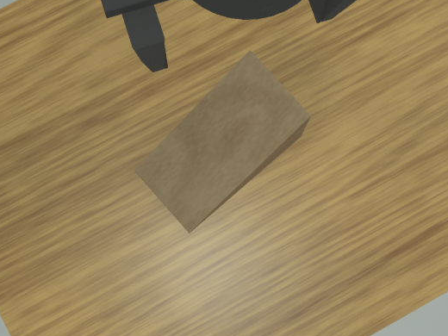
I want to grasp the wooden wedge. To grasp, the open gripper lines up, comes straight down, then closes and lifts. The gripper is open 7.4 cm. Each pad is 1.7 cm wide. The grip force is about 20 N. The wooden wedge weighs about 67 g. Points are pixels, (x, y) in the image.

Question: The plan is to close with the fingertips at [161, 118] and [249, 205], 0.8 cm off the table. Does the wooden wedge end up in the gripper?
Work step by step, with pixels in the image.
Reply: Way in: clear.
The fingers overlap it by 1.7 cm from their tips.
Width at the pads: 5.0 cm
Once gripped, the pads press on it head-on.
Weight: about 67 g
Center of mass: [235, 133], 2.3 cm horizontally from the middle of where it's gripped
The pads can hold that.
Answer: Yes
